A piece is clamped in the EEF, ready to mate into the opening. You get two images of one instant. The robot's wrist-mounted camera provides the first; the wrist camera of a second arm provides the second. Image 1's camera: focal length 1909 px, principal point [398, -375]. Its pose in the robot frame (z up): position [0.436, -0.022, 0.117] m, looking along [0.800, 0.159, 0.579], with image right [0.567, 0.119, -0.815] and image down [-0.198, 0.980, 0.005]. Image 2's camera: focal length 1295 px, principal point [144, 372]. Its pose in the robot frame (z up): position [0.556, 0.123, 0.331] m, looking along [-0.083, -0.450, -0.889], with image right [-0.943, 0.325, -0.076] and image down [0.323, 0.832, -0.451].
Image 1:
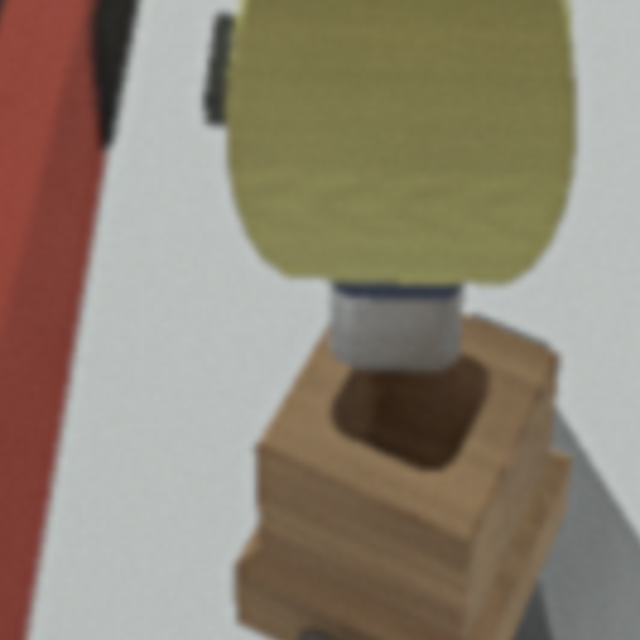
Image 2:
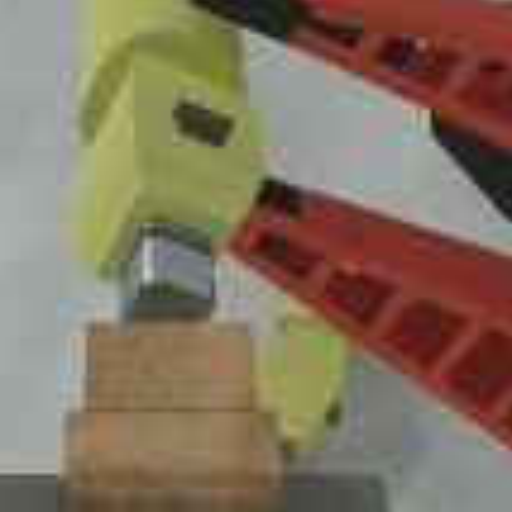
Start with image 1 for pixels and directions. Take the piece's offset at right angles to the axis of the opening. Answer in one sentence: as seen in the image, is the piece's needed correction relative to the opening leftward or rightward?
Its needed correction is rightward.

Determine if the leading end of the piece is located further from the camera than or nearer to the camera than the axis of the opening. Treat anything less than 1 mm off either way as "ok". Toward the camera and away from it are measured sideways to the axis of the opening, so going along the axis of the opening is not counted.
ok

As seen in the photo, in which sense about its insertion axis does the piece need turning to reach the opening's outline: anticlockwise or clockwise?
clockwise

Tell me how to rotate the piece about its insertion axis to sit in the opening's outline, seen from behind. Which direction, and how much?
Clockwise, 24.4 degrees
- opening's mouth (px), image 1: [411, 396]
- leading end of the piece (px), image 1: [396, 314]
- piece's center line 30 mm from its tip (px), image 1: [404, 29]
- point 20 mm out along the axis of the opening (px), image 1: [417, 228]
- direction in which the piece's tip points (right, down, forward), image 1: [-0.02, 0.82, 0.57]
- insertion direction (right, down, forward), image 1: [-0.02, 0.82, 0.57]
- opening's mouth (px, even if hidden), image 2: [167, 379]
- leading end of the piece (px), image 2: [167, 316]
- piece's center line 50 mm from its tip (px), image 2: [162, 96]
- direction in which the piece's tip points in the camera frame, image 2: [0.00, 0.68, -0.73]
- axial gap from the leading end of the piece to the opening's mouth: 9.3 mm
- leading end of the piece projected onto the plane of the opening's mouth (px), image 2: [168, 369]
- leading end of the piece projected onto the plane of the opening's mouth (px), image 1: [394, 389]
